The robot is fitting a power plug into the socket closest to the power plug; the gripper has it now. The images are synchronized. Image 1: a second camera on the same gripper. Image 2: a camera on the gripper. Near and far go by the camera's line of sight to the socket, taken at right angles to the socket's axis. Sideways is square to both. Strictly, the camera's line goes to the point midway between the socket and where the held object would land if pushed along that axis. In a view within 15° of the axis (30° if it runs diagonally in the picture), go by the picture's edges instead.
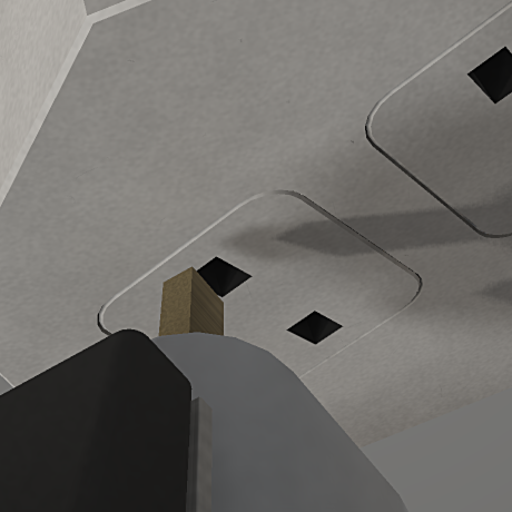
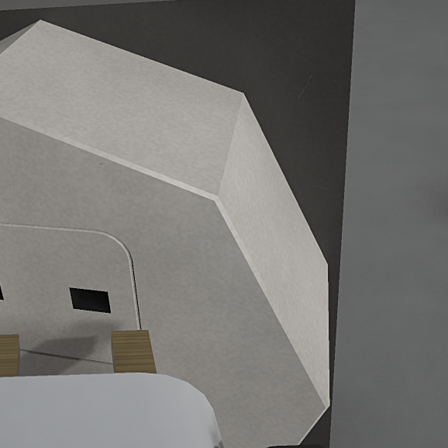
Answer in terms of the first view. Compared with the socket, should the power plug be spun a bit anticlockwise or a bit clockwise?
anticlockwise

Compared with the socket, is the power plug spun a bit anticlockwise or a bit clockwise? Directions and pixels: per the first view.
clockwise

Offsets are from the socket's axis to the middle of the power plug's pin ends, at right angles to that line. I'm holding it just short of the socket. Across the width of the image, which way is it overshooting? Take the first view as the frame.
To the left.

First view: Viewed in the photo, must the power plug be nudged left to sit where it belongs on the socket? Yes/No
No

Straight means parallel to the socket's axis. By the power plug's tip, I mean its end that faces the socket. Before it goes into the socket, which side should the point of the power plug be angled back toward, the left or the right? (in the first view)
It should be angled back toward the left.

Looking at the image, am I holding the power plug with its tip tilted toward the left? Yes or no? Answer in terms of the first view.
No

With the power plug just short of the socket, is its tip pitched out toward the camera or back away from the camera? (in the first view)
Back away from the camera

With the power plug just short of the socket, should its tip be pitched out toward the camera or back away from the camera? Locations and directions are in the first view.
Out toward the camera

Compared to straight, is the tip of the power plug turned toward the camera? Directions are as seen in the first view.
No

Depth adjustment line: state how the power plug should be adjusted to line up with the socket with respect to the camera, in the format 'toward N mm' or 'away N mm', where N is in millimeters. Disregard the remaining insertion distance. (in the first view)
away 8.6 mm

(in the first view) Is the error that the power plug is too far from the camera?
No
